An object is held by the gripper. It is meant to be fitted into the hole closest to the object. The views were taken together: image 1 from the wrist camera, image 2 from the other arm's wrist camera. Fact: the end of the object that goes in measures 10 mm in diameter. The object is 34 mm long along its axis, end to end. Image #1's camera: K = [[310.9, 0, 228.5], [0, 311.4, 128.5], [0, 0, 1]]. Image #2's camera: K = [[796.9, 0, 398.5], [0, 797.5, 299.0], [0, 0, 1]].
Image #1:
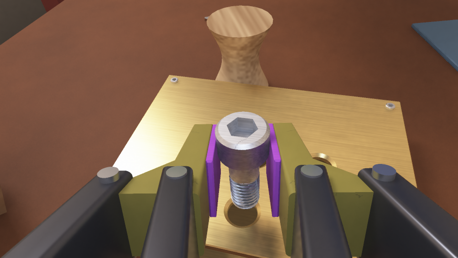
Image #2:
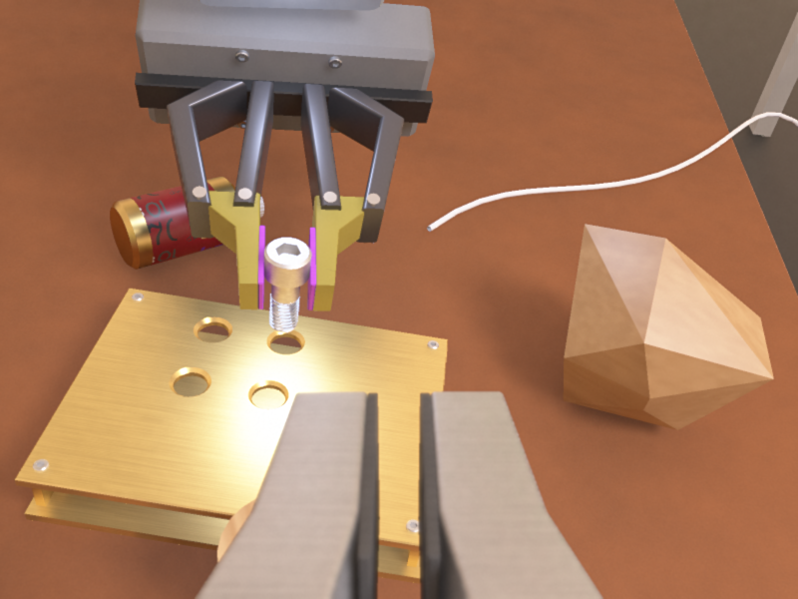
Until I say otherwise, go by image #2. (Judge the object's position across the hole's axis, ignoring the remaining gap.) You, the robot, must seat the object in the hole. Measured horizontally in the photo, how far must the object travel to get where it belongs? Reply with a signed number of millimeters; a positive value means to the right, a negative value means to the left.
+1 mm
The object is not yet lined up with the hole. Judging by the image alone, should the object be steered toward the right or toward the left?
Toward the right
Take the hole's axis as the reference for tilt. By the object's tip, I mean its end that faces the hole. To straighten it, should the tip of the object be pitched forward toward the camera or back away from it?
The tip should be pitched forward toward the camera.
